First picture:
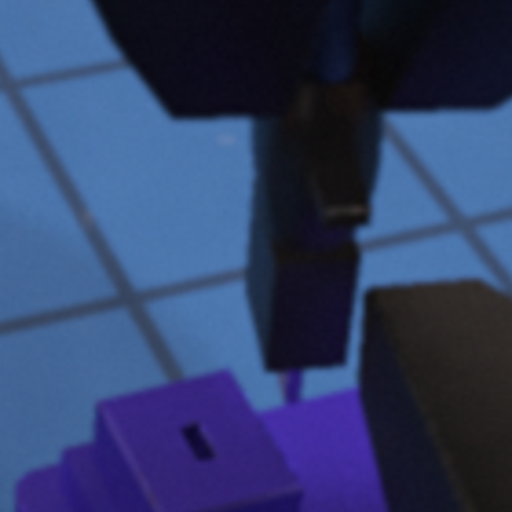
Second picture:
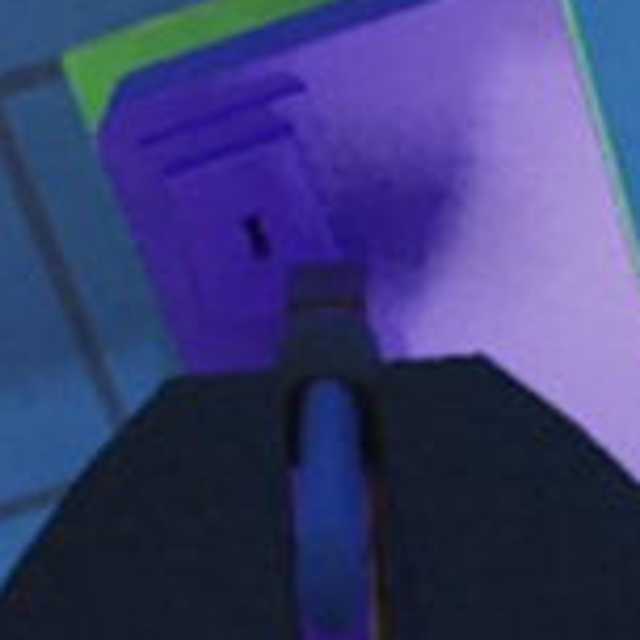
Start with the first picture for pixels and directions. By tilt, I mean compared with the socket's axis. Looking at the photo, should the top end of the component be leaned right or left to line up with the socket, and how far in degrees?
Right, 2°

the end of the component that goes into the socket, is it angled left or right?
right

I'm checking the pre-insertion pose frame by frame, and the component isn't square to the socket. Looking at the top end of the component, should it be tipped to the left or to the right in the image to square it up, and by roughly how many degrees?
To the right, about 2°

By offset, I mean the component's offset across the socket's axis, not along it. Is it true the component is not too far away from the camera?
Yes

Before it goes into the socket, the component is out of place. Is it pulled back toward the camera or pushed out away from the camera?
Pulled back

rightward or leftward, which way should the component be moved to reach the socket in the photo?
leftward

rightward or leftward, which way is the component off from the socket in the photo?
rightward

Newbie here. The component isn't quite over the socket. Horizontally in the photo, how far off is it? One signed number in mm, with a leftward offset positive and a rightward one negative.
-6.3 mm

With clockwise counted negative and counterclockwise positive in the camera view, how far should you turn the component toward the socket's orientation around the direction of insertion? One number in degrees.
+15°

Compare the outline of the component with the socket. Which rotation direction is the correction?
Counterclockwise
